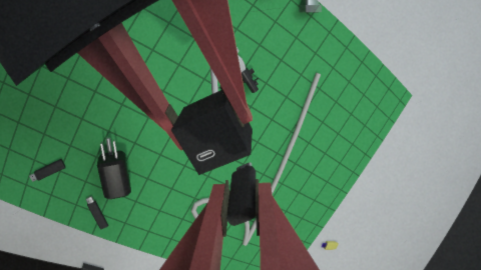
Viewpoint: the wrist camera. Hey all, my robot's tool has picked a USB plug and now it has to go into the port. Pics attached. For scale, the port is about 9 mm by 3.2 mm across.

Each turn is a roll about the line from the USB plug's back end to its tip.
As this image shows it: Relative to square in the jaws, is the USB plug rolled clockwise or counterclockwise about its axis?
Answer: counterclockwise
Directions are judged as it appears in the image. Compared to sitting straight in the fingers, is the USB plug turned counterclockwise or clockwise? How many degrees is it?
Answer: 23 deg counterclockwise
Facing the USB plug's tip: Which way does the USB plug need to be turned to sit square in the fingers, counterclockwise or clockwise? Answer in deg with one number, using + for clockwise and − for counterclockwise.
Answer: -23
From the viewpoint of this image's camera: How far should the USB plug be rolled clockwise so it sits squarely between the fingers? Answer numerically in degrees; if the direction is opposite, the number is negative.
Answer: 23
